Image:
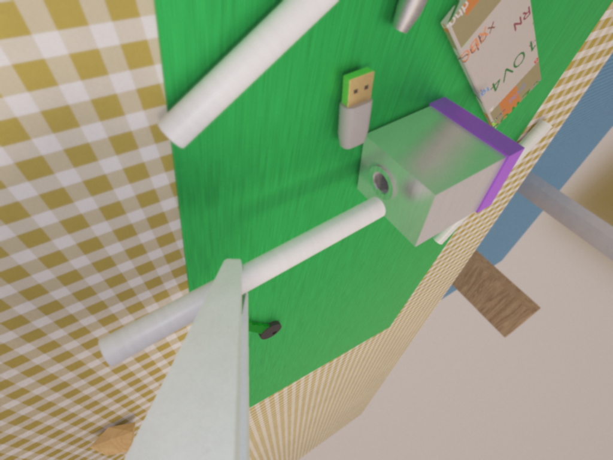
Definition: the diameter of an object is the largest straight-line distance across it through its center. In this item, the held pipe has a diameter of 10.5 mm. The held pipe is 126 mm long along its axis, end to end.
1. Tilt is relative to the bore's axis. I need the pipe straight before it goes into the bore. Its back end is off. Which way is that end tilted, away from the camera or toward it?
Toward the camera.
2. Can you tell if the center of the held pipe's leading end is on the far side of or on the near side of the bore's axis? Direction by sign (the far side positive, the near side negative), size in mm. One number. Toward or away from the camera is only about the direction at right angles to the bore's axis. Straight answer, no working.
-2.1
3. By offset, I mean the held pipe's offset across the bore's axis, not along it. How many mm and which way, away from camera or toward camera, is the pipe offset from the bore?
2.1 mm toward the camera.
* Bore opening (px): (380, 183)
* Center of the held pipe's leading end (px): (377, 206)
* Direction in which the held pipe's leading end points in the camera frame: [0.82, -0.42, 0.39]
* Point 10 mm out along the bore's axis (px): (364, 191)
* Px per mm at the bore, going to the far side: 1.1
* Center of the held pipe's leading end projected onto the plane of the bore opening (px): (391, 199)
